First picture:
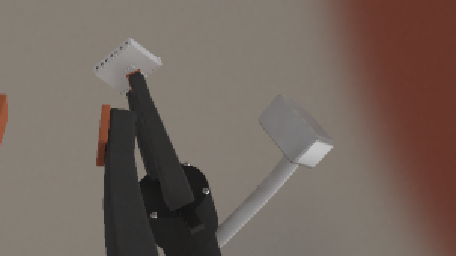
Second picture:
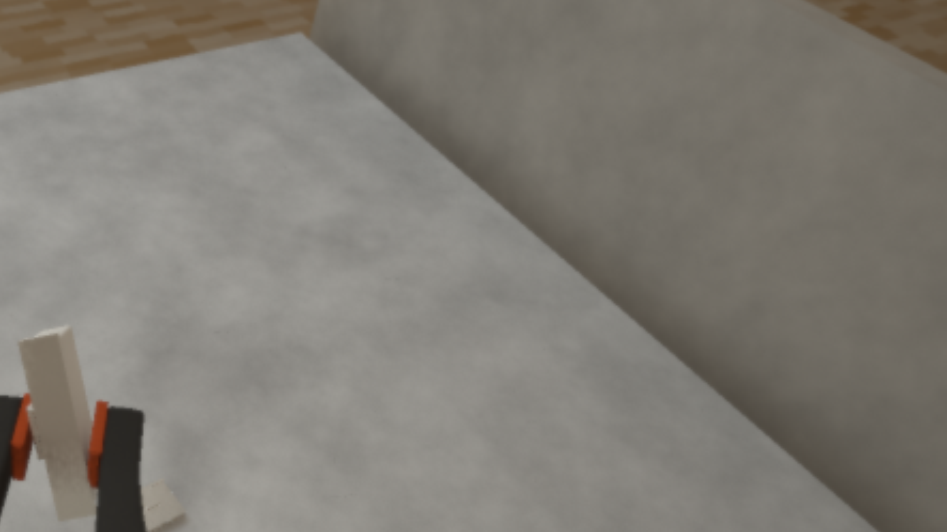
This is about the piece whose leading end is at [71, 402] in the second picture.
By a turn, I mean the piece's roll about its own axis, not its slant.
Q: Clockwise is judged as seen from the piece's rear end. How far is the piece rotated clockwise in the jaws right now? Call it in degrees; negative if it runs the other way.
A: -17

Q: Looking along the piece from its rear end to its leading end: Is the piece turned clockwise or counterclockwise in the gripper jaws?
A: Counterclockwise

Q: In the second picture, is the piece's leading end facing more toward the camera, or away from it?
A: Away
